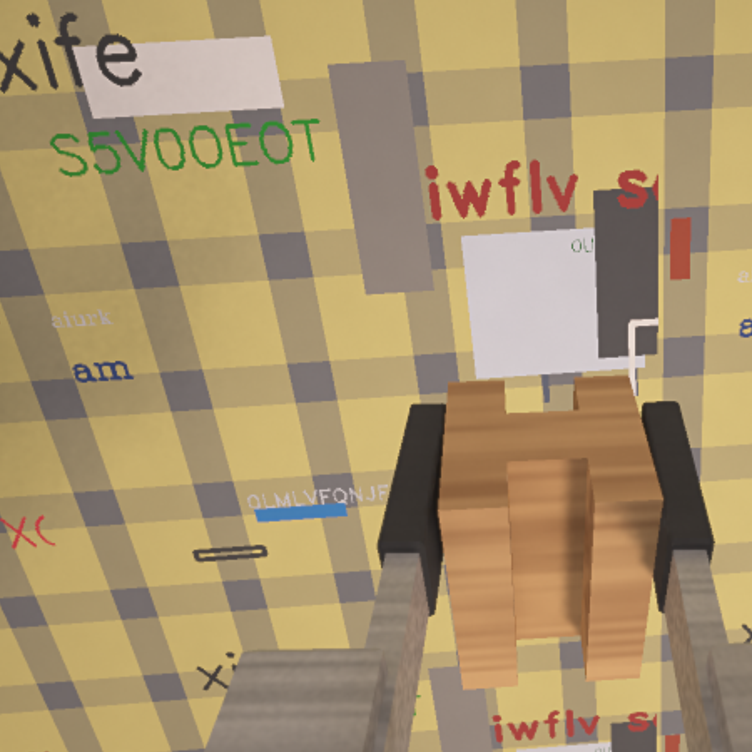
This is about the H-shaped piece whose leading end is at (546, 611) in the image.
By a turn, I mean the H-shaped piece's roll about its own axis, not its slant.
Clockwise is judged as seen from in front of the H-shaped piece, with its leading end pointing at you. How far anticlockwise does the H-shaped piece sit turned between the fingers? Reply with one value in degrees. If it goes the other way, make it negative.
-3
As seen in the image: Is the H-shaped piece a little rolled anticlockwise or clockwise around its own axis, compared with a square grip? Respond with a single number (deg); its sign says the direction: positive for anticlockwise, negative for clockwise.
3
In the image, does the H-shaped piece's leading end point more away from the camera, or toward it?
away
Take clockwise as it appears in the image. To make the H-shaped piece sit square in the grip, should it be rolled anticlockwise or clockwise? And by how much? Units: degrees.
3 deg clockwise
